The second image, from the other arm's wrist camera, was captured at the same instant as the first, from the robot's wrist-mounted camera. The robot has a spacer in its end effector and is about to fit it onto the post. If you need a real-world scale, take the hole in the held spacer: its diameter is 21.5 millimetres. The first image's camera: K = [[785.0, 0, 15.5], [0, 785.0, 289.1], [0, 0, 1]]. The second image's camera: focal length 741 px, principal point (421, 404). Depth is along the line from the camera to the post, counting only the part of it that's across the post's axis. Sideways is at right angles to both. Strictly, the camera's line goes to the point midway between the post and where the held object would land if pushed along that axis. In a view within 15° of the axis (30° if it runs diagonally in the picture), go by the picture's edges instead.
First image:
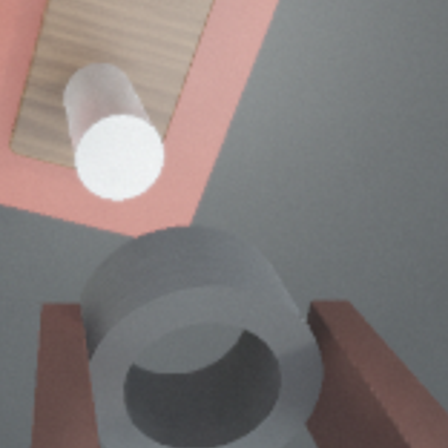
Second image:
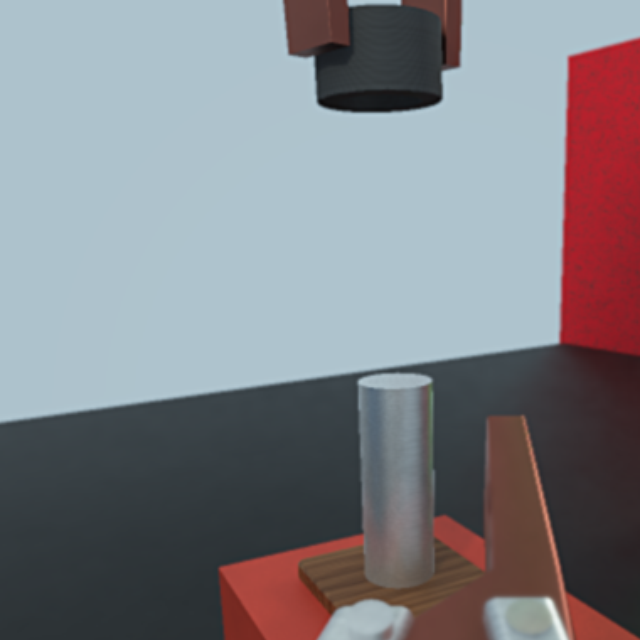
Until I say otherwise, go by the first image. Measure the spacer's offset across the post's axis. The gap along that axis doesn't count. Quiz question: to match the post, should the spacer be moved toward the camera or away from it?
Toward it
